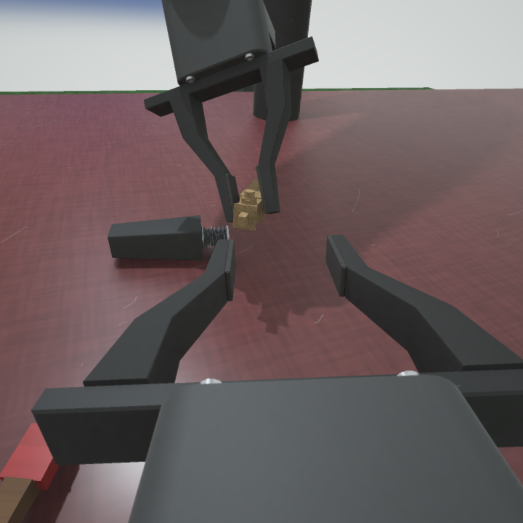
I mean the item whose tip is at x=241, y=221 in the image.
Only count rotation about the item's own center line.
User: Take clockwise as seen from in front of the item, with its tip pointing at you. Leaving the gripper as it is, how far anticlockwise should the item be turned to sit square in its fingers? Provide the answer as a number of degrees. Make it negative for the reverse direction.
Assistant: 22.2
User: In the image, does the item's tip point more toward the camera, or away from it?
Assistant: Toward
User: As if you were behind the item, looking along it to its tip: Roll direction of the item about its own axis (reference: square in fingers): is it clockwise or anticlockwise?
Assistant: Anticlockwise
